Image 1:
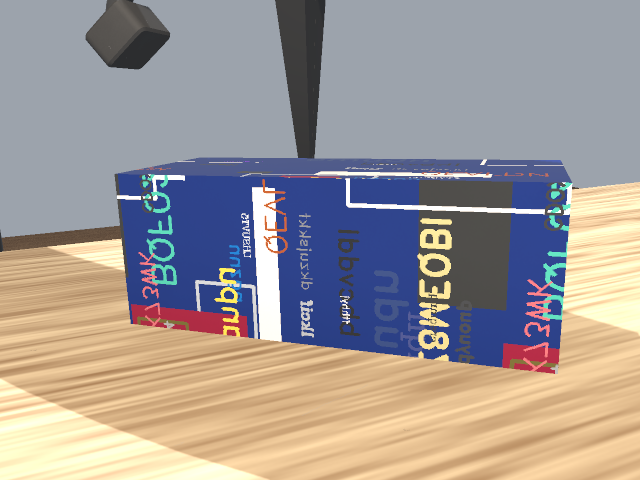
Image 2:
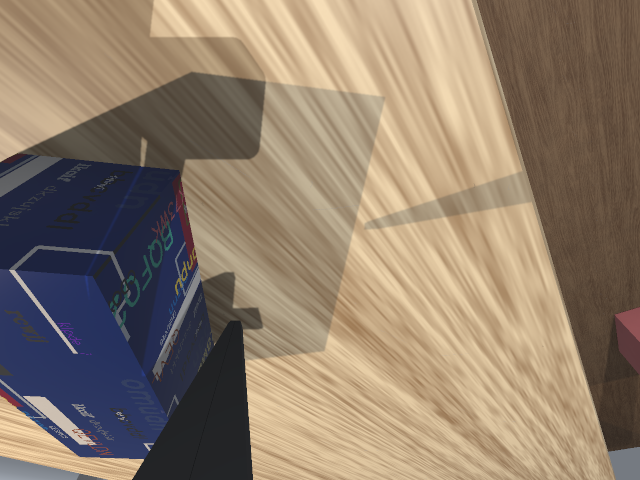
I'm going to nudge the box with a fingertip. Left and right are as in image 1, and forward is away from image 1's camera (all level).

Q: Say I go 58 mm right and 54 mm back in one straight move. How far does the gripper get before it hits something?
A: About 60 mm
